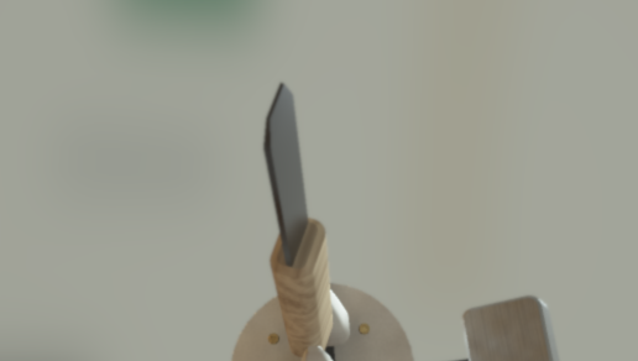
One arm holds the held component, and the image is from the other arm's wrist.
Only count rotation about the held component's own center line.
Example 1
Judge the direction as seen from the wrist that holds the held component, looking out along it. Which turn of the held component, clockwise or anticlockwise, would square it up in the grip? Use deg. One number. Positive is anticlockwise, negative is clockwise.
-23.4

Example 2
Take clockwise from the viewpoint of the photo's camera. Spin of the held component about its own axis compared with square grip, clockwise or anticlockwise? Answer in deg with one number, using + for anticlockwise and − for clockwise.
-23.4

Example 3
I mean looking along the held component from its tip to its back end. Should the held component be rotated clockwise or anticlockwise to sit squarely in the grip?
Anticlockwise

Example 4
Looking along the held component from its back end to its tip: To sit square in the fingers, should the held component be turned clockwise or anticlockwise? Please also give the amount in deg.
Clockwise, 23.4°
